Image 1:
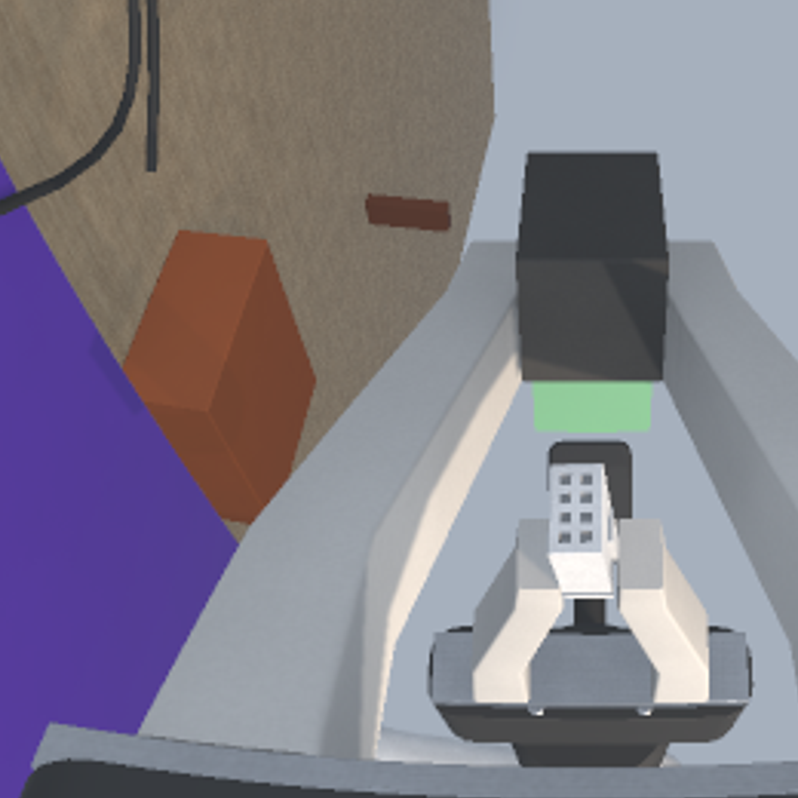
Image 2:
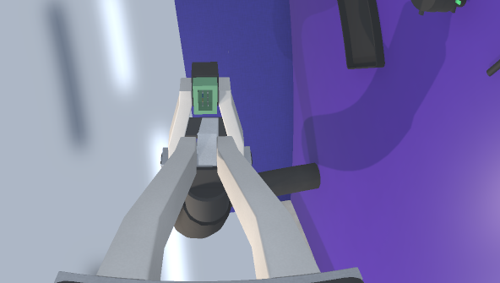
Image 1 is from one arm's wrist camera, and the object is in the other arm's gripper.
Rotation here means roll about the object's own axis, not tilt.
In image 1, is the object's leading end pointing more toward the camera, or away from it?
toward

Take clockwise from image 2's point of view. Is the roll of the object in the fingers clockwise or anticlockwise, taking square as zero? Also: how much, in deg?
0 degrees

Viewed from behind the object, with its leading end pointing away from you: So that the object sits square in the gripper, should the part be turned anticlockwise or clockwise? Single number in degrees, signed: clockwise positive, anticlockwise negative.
0
